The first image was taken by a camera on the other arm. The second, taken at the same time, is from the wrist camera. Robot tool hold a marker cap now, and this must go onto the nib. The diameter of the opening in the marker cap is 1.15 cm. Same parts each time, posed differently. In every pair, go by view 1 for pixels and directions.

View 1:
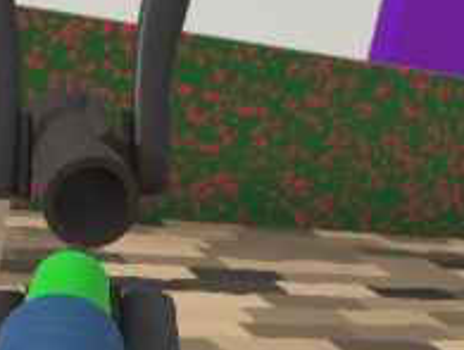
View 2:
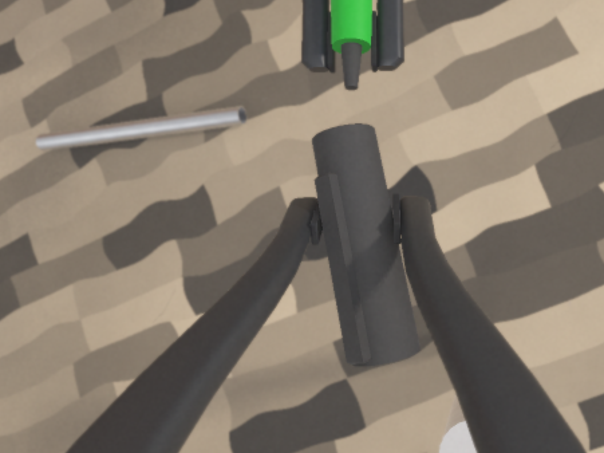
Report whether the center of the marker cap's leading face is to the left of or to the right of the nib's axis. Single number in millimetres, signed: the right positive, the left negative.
1.0
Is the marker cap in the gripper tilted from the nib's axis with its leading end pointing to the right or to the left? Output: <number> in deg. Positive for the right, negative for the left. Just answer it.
11
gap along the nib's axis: 12.3 mm

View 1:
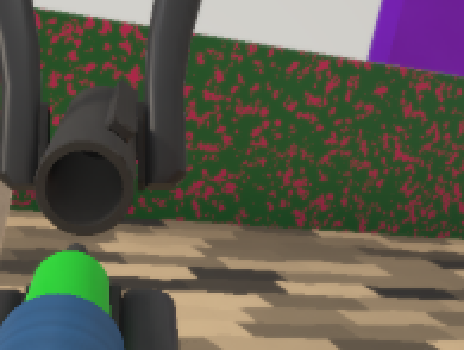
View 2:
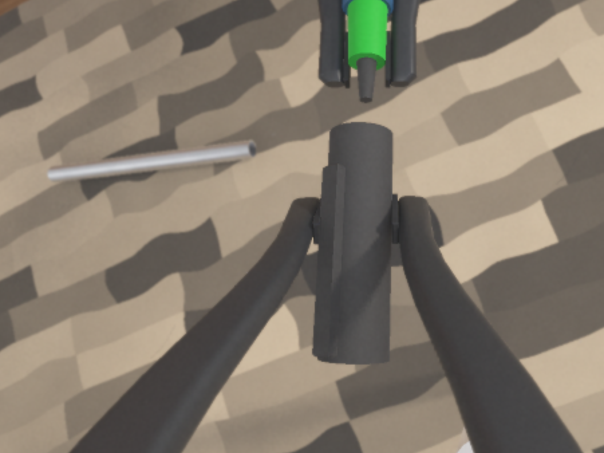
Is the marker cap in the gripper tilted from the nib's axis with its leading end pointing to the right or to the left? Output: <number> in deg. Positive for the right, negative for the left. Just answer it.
-1
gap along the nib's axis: 11.1 mm

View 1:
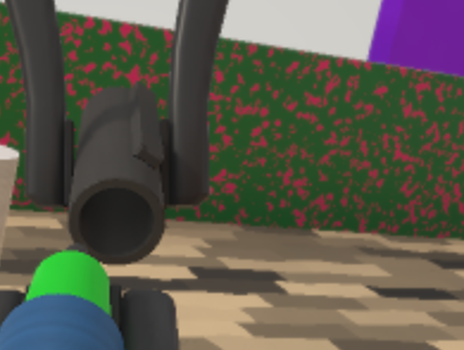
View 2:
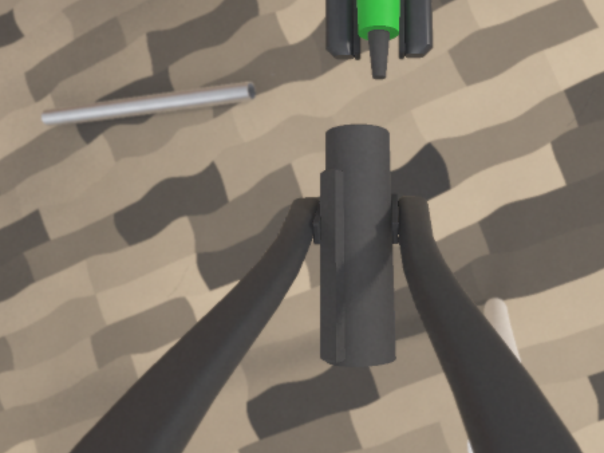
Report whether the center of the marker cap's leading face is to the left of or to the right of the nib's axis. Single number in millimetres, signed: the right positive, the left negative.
5.2
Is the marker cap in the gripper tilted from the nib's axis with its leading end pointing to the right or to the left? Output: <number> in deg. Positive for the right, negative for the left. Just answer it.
1
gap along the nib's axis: 12.9 mm
